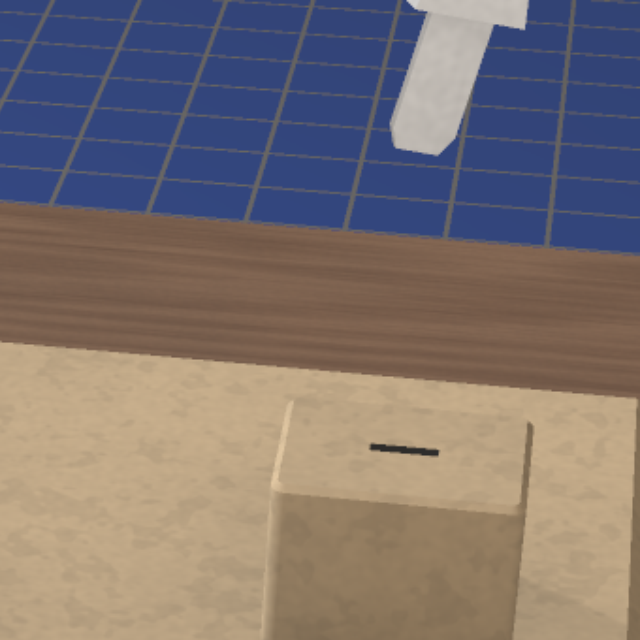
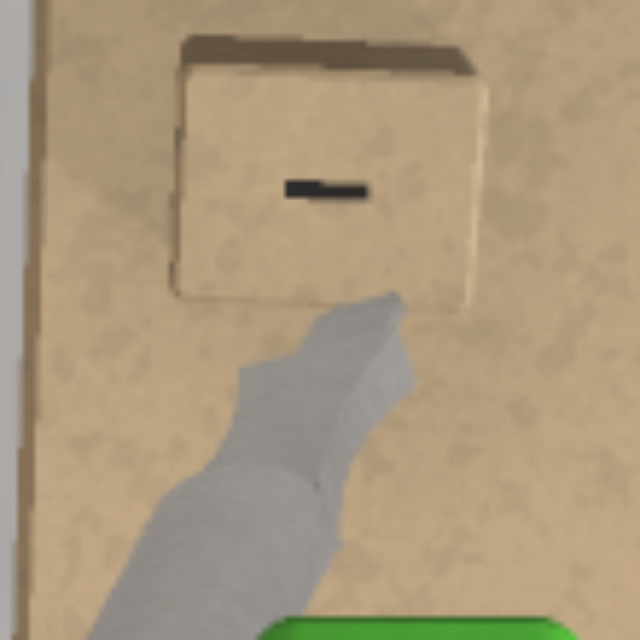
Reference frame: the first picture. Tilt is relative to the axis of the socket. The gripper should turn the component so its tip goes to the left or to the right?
So the tip goes to the right.
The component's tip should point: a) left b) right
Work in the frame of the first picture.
b
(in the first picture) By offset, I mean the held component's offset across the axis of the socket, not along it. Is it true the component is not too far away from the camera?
No
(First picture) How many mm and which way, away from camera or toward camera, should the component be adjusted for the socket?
1.5 mm toward the camera.
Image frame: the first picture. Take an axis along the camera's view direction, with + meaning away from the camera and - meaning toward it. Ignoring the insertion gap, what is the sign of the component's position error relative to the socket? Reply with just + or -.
+
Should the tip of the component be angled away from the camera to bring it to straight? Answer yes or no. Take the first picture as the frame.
yes
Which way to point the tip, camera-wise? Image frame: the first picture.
Away from the camera.
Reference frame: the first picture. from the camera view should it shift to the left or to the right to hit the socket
to the right
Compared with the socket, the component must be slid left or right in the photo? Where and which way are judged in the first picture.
Right
